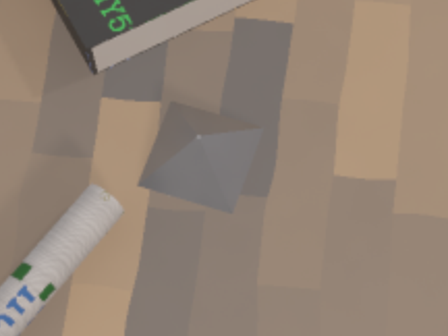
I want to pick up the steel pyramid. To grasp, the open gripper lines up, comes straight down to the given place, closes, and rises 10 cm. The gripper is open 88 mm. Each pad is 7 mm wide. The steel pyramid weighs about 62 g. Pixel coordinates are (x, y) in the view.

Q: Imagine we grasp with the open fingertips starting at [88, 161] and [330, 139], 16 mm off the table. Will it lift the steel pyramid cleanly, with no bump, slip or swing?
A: No.
